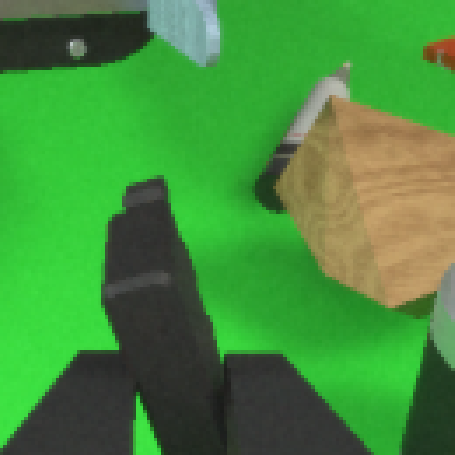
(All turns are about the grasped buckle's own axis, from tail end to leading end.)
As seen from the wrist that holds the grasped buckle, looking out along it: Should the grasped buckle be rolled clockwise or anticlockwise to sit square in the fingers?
Clockwise
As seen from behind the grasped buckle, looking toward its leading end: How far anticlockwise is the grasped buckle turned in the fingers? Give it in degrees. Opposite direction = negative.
18
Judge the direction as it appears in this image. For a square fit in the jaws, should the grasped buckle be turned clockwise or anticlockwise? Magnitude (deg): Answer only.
18 deg clockwise
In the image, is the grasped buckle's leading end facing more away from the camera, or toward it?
Away
